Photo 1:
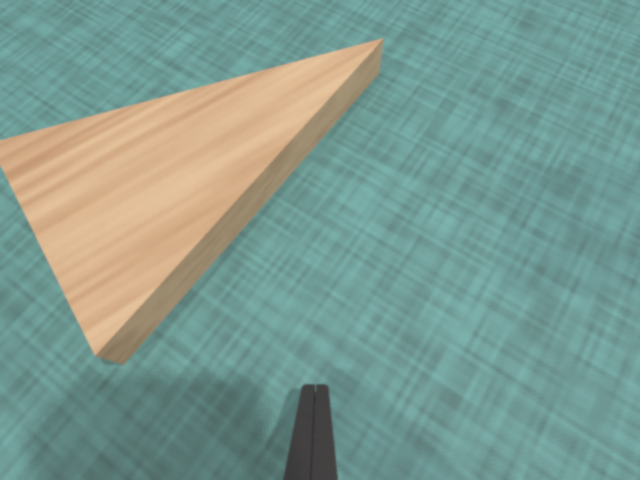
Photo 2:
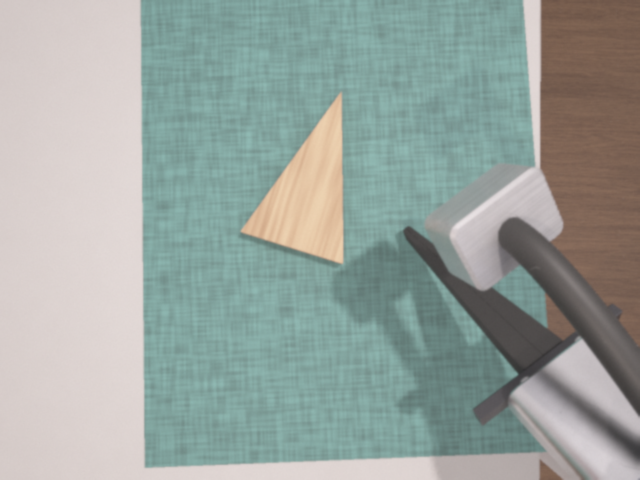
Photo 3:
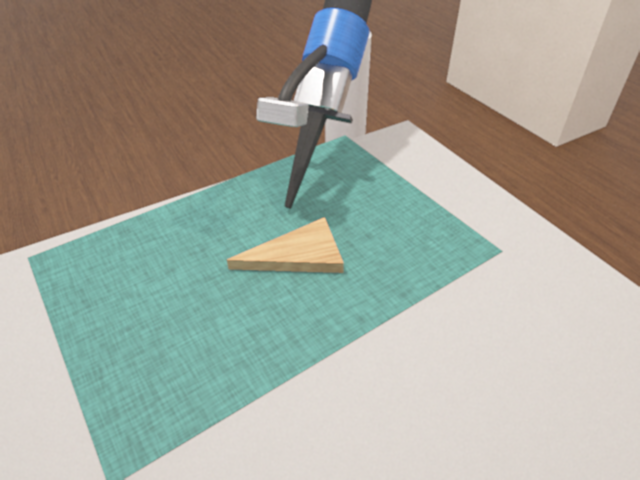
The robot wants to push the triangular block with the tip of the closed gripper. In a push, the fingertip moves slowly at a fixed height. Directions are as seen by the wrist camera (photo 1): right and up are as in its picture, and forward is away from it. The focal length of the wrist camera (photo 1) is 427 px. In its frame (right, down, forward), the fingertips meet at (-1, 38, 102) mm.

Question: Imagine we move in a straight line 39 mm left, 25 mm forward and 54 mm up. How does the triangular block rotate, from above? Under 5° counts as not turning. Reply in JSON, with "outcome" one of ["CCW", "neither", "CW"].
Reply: {"outcome": "neither"}

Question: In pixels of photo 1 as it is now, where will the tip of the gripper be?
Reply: (187, 186)

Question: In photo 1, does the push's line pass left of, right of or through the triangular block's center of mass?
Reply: Through it
